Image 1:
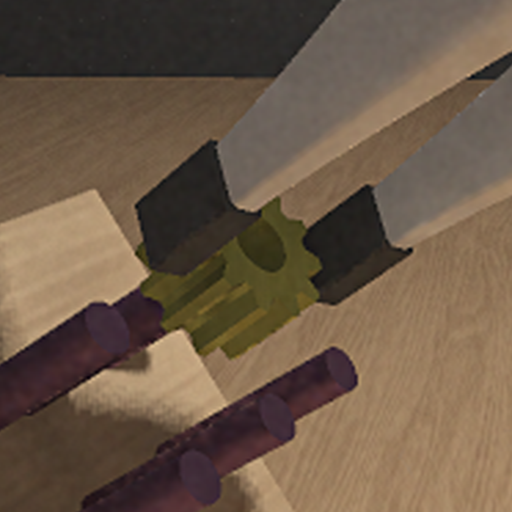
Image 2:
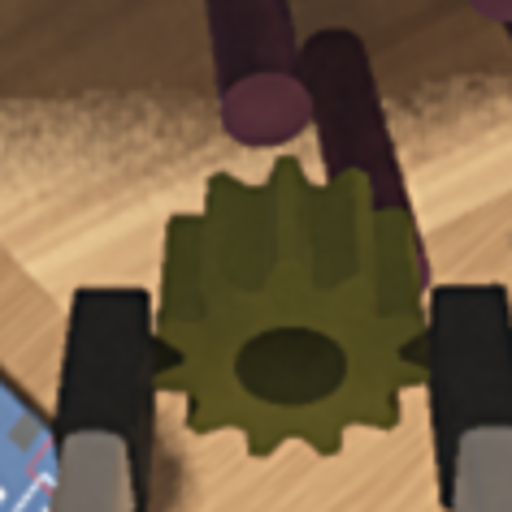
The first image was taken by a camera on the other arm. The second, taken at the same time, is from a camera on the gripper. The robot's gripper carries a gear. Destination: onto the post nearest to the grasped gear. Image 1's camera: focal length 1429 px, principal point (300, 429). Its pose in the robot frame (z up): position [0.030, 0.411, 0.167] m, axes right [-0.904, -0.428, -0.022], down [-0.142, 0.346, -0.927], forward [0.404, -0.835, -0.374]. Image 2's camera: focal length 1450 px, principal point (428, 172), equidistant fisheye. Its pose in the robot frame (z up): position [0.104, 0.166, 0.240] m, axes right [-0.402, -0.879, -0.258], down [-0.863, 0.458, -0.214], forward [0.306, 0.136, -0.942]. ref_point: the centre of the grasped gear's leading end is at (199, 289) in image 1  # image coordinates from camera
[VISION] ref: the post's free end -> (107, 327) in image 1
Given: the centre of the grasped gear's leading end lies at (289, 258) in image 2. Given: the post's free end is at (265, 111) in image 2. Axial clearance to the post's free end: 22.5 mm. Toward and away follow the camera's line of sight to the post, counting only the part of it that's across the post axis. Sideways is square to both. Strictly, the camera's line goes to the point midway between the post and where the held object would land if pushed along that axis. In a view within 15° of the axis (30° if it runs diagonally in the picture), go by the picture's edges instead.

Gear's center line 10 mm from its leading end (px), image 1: (236, 261)
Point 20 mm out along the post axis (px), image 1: (184, 277)
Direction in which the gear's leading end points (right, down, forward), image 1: [-0.66, 0.41, 0.63]
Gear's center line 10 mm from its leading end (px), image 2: (290, 322)
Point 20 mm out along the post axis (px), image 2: (285, 217)
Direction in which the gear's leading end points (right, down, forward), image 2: [-0.08, -0.60, 0.80]
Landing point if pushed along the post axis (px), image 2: (267, 136)
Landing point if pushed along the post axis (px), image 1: (112, 345)

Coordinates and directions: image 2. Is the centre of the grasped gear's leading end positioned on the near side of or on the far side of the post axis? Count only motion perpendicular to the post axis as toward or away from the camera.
Far side

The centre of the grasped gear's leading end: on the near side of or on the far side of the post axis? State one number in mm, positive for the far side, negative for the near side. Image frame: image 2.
+3.6

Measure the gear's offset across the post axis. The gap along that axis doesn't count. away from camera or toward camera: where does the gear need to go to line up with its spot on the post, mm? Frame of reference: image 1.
away from camera, 1.8 mm

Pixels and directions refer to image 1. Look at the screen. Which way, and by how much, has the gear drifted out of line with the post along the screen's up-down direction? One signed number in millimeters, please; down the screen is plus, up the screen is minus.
+3.2 mm

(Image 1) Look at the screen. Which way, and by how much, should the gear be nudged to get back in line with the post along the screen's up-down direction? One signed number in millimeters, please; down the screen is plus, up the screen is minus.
-3.2 mm
